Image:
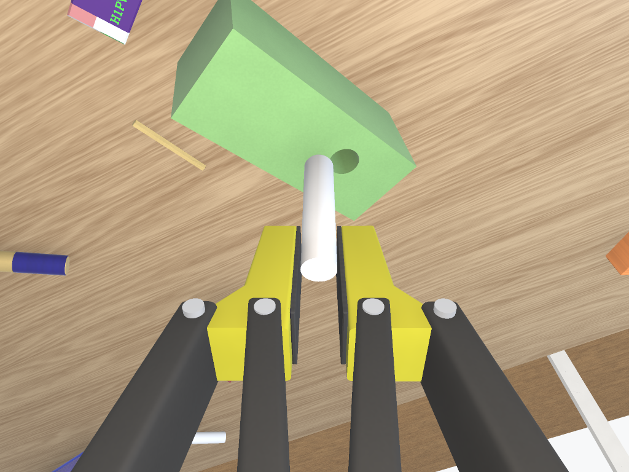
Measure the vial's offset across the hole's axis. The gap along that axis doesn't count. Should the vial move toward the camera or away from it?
away

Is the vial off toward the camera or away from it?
toward

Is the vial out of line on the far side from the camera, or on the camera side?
On the camera side, 4.5 mm.

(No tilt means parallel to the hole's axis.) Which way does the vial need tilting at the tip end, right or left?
Left

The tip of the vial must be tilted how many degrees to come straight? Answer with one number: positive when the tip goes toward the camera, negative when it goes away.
+4.0°

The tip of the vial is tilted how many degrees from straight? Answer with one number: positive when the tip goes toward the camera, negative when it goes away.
-4.0°

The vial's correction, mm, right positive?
9.2 mm

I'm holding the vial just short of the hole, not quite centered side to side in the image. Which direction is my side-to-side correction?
Rightward.

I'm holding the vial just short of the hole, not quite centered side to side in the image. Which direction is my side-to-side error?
Leftward.
